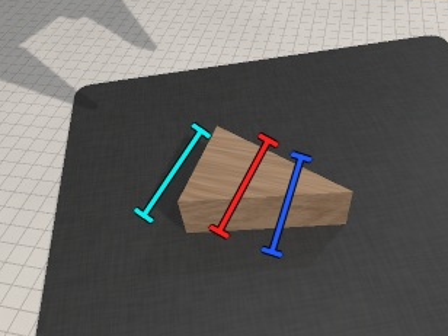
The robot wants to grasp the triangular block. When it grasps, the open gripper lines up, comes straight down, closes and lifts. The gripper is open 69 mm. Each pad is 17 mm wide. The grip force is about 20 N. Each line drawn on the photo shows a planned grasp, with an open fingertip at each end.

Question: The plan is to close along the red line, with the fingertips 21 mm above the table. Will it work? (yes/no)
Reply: yes
